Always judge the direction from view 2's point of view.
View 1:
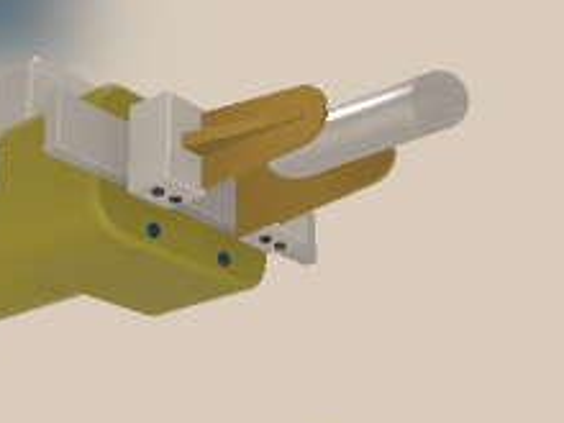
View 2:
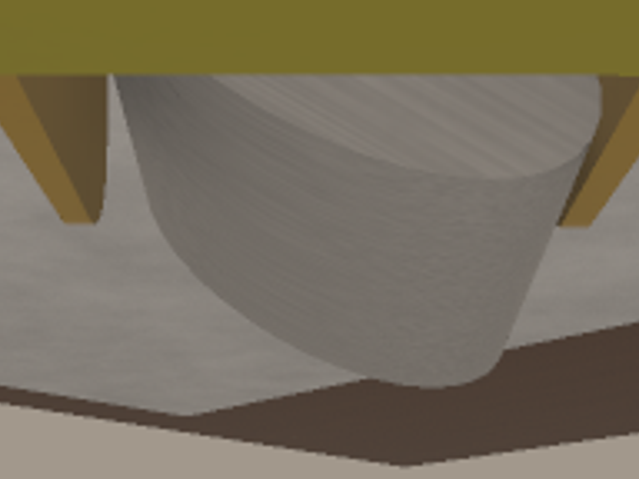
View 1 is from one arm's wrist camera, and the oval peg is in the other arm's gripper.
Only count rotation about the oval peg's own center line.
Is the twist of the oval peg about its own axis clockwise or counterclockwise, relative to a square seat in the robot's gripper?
Clockwise

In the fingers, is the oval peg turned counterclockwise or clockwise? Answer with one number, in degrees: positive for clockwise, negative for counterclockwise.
29.4

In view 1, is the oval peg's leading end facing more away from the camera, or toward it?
Toward
